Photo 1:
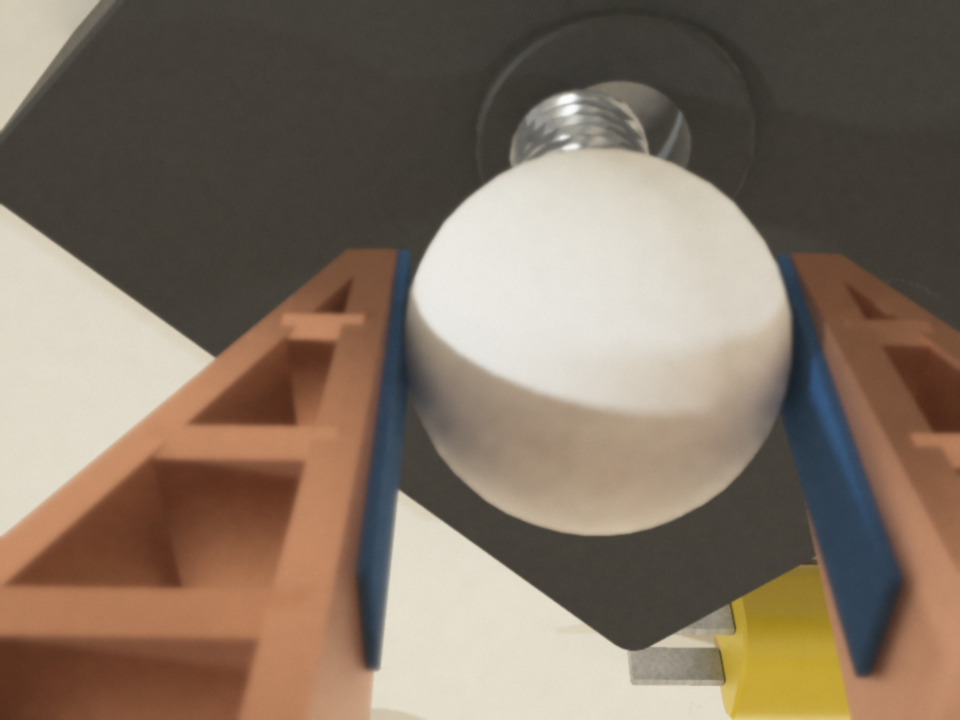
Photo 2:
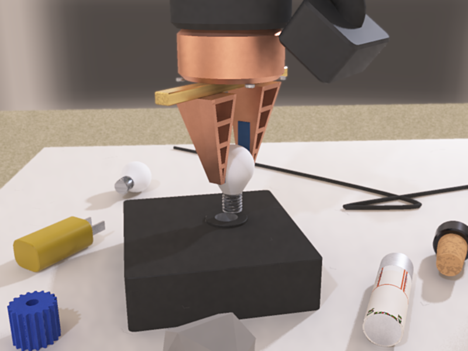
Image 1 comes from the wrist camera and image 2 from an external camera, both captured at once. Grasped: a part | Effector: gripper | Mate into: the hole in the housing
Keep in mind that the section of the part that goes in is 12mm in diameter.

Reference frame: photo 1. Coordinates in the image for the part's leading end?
[579, 149]
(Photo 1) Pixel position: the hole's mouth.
[614, 151]
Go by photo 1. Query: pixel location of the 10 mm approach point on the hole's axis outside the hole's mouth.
[623, 209]
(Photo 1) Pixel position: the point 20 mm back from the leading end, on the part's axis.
[589, 282]
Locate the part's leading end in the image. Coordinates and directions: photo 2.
[232, 210]
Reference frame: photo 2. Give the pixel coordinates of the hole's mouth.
[226, 216]
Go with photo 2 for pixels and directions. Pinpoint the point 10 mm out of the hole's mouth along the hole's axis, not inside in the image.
[226, 201]
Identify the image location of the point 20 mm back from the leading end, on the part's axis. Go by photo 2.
[232, 178]
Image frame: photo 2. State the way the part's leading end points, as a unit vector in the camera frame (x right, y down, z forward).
[0.00, 0.95, 0.30]
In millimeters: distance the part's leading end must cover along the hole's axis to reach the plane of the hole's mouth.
3.3 mm
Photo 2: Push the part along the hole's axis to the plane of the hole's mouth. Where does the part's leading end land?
[232, 215]
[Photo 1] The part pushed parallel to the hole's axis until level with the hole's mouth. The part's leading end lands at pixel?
[577, 131]
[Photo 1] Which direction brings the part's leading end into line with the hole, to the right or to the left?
right
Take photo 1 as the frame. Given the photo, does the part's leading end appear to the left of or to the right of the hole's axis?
left
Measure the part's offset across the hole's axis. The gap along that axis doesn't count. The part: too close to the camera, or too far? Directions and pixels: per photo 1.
Too close
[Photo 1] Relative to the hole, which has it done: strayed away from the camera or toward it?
toward
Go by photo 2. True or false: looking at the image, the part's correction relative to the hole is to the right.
False
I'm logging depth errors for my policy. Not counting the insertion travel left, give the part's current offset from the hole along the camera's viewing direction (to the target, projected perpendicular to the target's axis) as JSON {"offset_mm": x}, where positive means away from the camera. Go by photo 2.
{"offset_mm": 1.9}
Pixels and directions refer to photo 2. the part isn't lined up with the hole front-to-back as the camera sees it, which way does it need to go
forward, toward the camera
